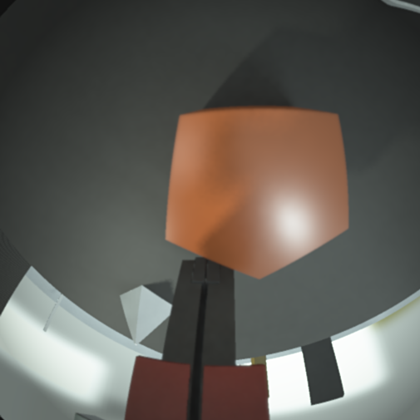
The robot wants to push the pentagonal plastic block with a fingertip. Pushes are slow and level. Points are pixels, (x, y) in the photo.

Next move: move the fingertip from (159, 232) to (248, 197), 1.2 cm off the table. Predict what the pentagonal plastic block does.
It slides, and turns counterclockwise by about 20° (seen from above).
